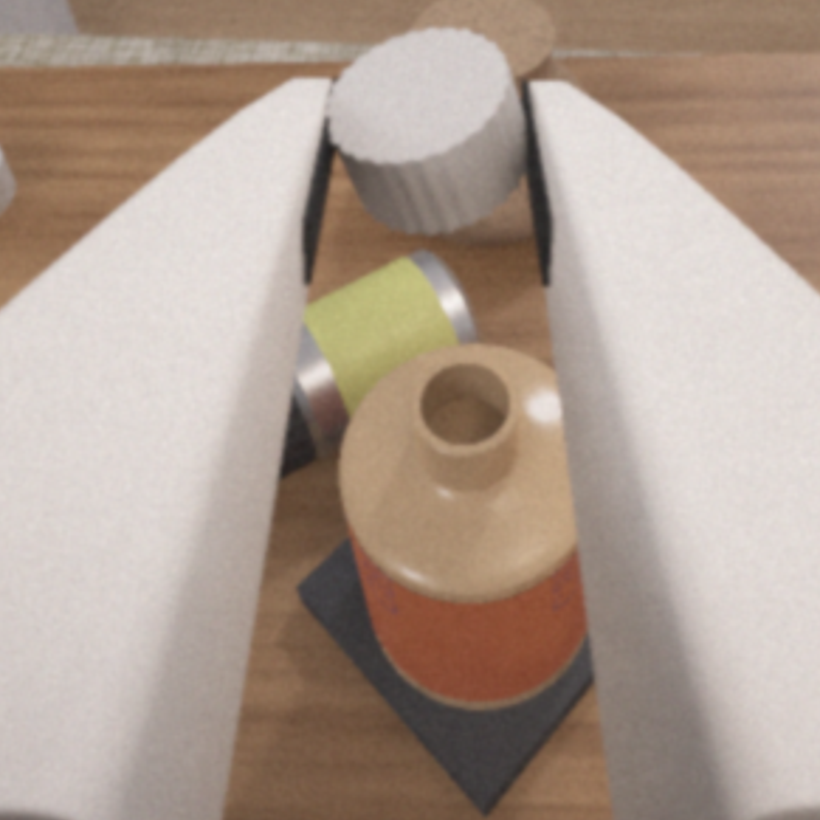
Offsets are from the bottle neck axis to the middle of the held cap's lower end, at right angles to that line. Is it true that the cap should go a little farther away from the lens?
No
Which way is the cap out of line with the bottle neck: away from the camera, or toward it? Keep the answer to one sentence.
It is out of line away from the camera.
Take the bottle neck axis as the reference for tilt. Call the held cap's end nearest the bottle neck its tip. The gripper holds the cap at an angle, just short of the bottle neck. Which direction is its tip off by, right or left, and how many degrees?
Right, 12 degrees
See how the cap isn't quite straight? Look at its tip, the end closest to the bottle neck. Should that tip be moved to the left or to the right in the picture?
Left
